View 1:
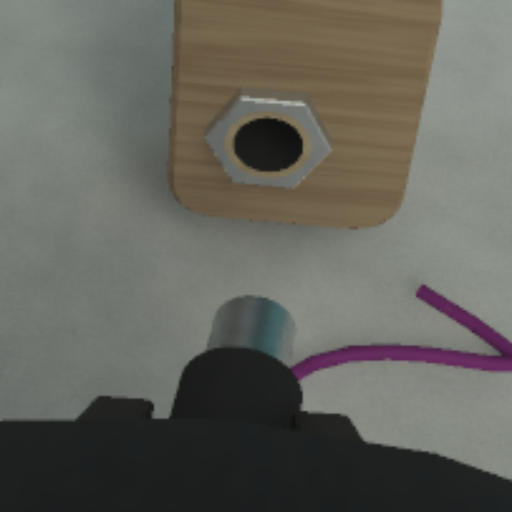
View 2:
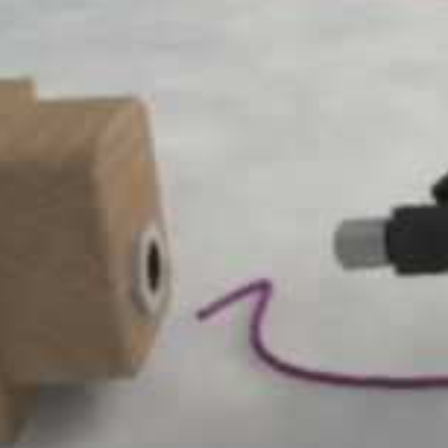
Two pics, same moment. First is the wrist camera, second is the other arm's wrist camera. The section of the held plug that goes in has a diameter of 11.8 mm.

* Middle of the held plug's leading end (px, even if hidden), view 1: [256, 318]
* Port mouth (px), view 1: [268, 145]
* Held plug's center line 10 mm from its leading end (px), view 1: [245, 369]
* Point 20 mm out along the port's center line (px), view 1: [262, 223]
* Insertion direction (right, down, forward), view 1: [0.00, -0.60, 0.80]
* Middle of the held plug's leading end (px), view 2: [337, 245]
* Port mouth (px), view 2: [153, 267]
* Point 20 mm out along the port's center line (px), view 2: [239, 263]
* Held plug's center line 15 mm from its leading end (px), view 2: [400, 241]
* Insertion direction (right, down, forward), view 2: [-1.00, 0.04, -0.02]
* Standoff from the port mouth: 43 mm
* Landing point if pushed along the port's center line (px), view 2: [151, 254]
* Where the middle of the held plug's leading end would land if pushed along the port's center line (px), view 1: [270, 130]
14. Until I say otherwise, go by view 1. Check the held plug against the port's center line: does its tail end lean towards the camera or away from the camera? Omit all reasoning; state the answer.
Towards
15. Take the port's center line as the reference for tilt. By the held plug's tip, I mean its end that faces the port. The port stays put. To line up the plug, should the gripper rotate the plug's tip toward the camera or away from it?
Rotate the tip 4° toward the camera.
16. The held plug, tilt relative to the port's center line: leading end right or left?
Right
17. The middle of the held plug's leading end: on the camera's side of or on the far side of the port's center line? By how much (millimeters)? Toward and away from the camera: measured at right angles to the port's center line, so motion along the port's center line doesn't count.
3 mm to the camera's side
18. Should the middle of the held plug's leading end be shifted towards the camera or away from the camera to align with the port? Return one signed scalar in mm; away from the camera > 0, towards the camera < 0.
3
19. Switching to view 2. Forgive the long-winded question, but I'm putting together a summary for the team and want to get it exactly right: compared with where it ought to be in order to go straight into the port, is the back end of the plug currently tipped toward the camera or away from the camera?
Toward
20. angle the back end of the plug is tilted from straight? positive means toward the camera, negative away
+7°
